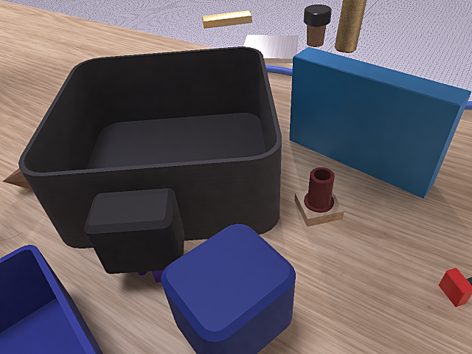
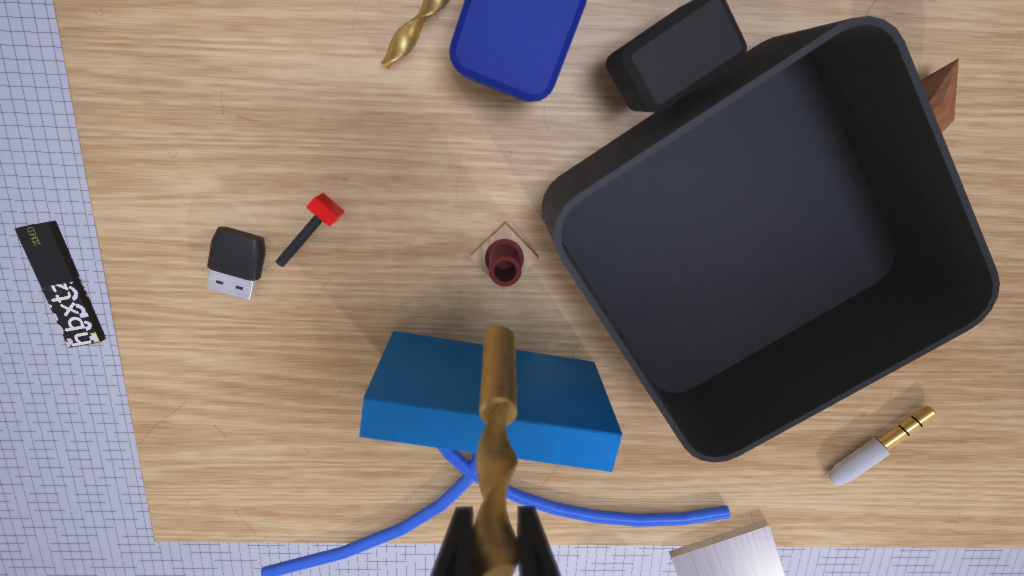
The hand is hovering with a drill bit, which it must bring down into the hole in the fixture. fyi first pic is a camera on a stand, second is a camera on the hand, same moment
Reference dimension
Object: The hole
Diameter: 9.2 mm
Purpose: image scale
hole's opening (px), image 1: (322, 174)
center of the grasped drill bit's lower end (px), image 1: (344, 50)
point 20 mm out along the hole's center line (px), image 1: (326, 146)
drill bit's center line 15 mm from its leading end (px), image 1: (352, 11)
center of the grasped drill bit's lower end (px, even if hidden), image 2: (499, 337)
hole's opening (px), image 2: (505, 271)
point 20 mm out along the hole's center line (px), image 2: (506, 285)
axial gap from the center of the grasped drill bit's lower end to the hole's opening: 72 mm
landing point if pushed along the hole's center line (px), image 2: (498, 269)
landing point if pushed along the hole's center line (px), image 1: (326, 177)

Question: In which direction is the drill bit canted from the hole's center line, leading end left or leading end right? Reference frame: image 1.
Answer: left

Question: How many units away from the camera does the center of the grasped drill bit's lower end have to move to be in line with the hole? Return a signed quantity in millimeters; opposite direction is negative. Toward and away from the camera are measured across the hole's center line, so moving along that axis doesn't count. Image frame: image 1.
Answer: +2

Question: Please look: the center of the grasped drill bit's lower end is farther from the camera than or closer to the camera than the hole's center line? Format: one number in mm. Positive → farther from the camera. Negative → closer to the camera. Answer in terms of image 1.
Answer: -2

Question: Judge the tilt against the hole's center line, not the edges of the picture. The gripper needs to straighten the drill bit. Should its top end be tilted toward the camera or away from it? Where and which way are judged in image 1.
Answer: toward

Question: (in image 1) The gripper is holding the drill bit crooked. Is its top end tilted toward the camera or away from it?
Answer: away

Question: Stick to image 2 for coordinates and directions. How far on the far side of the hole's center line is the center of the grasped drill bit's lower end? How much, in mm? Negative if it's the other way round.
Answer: -1

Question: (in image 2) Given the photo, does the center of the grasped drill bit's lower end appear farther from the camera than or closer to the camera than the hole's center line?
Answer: closer
